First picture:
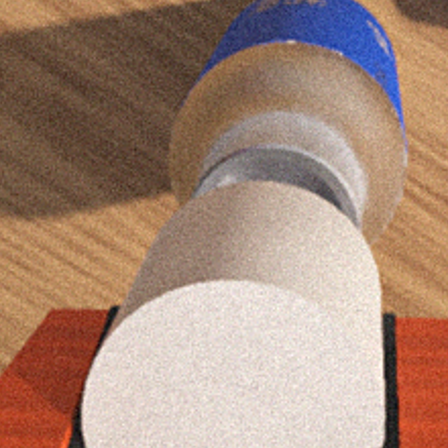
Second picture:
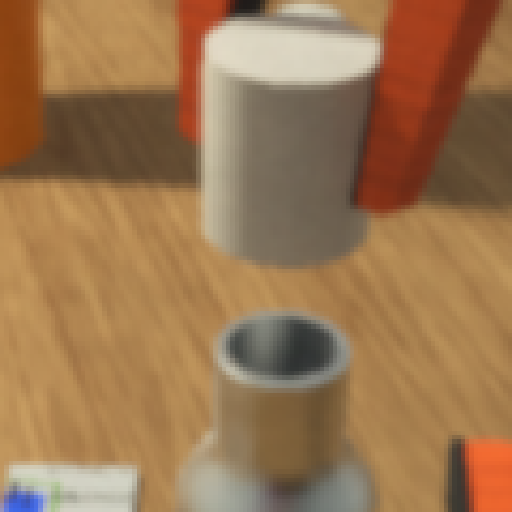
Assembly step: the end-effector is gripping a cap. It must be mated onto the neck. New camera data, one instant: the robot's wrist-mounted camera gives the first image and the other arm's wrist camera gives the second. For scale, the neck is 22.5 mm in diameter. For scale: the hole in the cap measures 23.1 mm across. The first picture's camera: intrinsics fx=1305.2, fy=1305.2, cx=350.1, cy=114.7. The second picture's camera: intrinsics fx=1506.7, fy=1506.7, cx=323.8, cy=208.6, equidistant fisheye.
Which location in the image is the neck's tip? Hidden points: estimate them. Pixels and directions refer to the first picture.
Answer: (273,230)
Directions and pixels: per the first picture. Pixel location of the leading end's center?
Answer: (260,295)
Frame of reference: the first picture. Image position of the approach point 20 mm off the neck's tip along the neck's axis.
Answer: (260,287)
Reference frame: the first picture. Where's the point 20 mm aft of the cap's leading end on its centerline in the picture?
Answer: (243,373)
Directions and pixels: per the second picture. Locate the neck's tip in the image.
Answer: (282,346)
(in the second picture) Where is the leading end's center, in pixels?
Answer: (285,225)
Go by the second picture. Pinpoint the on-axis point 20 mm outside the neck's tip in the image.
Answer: (286,241)
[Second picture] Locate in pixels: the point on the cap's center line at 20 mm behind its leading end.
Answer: (290,109)
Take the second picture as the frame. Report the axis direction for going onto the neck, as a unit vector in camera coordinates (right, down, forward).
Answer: [-0.05, 0.87, 0.49]
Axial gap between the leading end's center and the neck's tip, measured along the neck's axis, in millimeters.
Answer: 23.0 mm
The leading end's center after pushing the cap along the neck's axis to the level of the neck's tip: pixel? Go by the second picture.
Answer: (281,346)
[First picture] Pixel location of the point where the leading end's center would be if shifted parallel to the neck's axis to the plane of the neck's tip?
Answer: (274,229)
